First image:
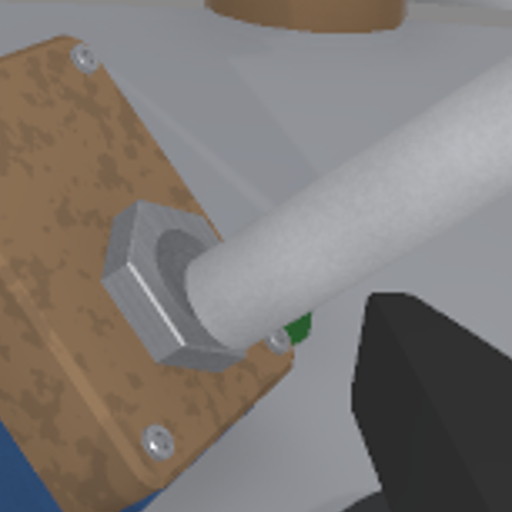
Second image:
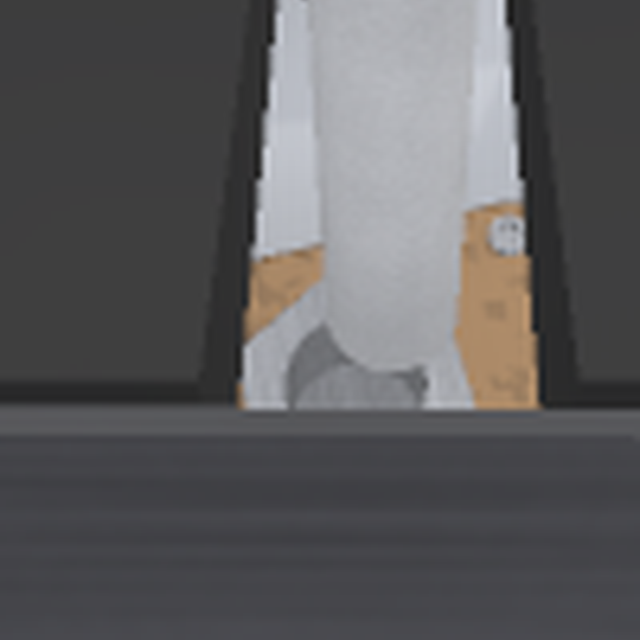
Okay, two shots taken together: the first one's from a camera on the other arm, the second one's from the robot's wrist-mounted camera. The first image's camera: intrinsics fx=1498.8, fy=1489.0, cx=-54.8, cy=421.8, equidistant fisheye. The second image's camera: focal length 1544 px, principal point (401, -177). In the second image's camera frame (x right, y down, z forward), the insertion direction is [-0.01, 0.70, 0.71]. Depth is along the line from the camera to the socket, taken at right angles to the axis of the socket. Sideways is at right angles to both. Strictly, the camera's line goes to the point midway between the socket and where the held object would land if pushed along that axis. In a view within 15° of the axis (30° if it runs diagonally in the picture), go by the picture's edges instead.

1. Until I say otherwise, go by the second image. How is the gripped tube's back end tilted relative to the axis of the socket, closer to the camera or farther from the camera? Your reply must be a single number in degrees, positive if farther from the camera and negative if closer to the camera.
0

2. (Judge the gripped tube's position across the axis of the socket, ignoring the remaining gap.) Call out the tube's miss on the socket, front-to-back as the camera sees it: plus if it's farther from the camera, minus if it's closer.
+5.9 mm

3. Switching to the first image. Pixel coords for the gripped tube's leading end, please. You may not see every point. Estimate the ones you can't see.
(221, 303)

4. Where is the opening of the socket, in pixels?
(194, 276)

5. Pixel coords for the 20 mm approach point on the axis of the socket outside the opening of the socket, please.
(300, 208)

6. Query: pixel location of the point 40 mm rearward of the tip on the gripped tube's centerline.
(455, 158)

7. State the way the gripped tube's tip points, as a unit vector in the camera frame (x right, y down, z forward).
[-0.61, 0.40, 0.69]

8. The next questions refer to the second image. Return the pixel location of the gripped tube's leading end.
(392, 309)

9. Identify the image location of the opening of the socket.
(356, 382)

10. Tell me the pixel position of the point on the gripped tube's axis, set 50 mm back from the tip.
(392, 21)

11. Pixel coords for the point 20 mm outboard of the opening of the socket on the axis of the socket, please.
(353, 291)

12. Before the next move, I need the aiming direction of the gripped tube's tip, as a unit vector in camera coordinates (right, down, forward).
[-0.01, 0.71, 0.71]

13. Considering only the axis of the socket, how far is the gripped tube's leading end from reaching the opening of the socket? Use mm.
4.6 mm

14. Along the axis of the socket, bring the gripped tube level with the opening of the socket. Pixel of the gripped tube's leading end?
(391, 329)

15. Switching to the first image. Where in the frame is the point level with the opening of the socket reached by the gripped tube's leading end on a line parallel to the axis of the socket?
(197, 318)

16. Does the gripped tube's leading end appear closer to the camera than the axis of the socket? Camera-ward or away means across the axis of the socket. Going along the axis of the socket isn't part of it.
Yes

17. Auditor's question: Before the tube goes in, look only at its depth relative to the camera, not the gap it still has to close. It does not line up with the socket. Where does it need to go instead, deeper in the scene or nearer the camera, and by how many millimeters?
Deeper in the scene, 5.0 mm
